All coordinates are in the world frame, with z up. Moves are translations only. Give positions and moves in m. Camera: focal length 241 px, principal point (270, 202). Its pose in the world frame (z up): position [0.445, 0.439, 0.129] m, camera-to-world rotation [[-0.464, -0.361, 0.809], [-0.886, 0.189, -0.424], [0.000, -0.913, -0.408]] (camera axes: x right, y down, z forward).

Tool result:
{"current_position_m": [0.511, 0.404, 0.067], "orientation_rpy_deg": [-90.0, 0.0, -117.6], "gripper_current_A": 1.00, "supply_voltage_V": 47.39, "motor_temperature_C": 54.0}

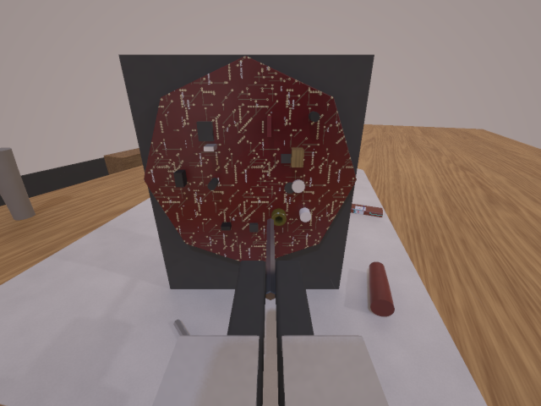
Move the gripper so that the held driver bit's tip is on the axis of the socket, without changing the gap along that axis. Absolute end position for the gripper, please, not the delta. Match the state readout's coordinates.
[0.509, 0.400, 0.064]
